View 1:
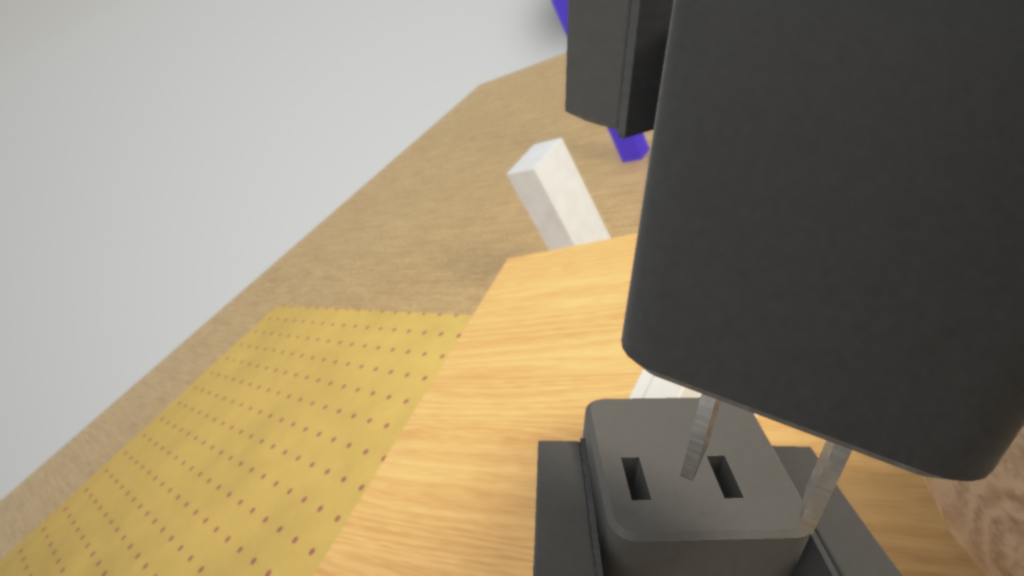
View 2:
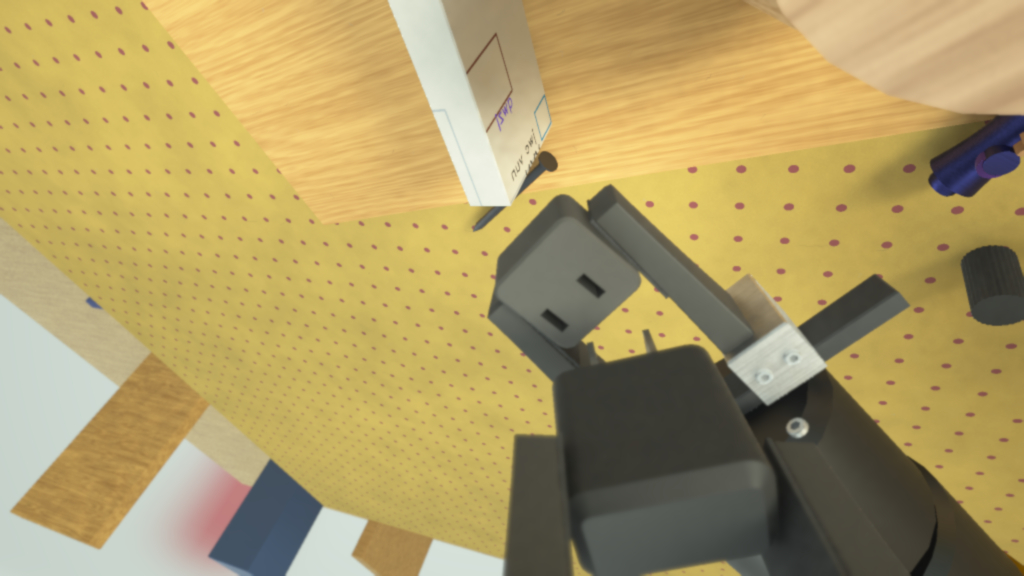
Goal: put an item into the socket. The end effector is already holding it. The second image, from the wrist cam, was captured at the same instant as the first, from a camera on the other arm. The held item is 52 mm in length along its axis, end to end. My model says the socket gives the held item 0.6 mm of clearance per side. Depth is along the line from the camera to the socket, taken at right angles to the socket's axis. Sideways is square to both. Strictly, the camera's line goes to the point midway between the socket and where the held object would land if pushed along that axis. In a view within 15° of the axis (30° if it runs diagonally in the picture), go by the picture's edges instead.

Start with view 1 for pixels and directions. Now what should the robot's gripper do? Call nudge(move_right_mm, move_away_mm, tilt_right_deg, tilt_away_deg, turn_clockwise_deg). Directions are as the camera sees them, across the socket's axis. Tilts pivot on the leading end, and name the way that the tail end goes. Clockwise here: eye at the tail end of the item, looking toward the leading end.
nudge(-8.0, 8.0, -1, 0, -34)
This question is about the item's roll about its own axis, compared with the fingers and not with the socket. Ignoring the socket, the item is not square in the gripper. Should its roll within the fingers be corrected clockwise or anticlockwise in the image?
Clockwise
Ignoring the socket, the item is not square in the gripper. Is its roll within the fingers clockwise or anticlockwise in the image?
Anticlockwise
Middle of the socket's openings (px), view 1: (680, 477)
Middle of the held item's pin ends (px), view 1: (748, 486)
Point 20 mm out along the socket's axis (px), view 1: (706, 365)
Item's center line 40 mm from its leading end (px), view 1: (871, 142)
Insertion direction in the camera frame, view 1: [-0.01, 0.86, 0.52]
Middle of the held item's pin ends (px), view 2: (619, 346)
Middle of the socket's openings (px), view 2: (572, 303)
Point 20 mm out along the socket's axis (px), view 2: (579, 349)
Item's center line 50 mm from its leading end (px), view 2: (673, 525)
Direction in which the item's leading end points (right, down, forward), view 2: [0.01, -0.45, 0.89]
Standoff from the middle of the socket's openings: 11 mm
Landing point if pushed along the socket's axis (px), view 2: (612, 321)
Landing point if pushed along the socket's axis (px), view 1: (728, 546)
